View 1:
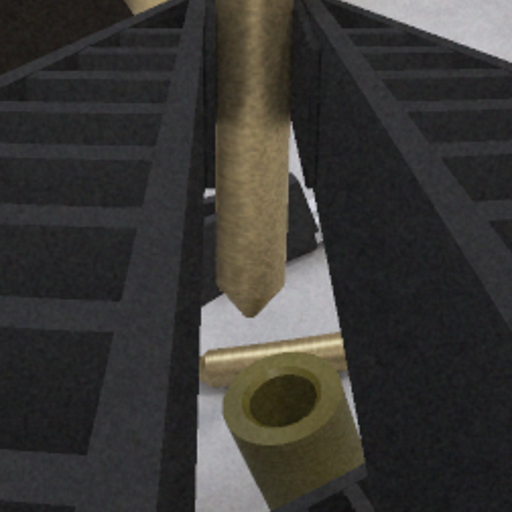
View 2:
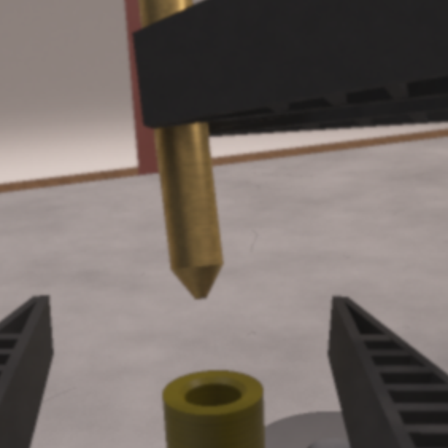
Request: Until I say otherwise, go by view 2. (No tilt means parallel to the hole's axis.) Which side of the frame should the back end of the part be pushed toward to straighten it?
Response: Right
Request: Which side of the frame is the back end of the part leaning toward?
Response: Left
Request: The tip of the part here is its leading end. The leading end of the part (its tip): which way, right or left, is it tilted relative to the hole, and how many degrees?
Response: Right, 4°
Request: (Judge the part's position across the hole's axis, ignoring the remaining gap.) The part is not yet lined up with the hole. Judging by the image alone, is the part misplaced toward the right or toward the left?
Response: Toward the left
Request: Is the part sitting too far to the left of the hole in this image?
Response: Yes
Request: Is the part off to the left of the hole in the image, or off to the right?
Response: It's off to the left.
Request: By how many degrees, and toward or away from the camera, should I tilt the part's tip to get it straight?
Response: 19 degrees, away from the camera.
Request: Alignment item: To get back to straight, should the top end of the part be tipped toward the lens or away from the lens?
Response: The top end should be tipped 19° toward the lens.
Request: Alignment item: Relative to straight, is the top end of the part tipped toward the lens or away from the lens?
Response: The top end is tipped 19° away from the lens.
